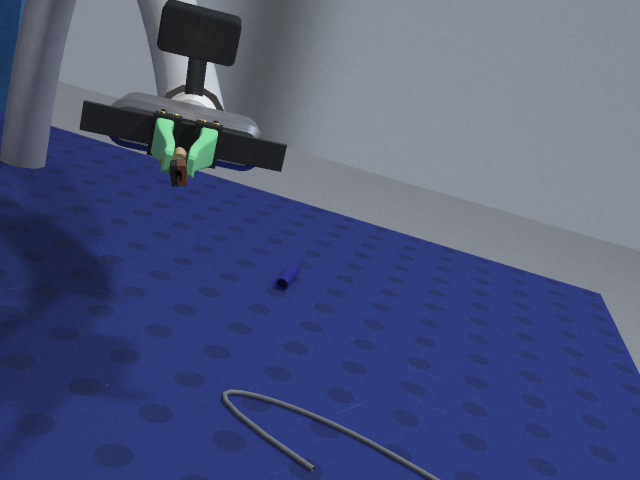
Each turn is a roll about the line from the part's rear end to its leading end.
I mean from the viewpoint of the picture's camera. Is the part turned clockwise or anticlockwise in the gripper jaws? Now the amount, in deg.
anticlockwise, 14 degrees
